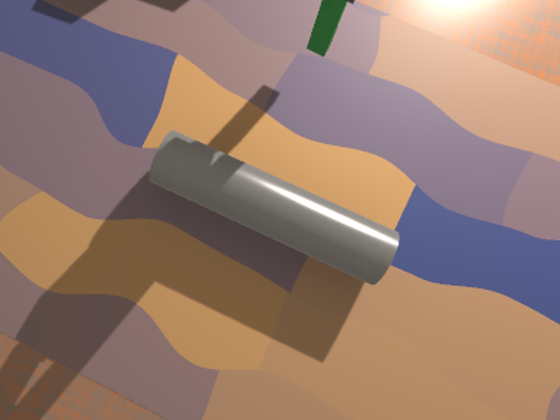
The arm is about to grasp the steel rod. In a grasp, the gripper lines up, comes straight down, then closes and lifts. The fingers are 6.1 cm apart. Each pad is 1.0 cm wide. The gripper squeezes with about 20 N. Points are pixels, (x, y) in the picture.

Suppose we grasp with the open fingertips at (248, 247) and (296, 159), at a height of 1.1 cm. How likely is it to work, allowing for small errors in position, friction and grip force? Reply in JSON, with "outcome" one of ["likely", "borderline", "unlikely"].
{"outcome": "likely"}
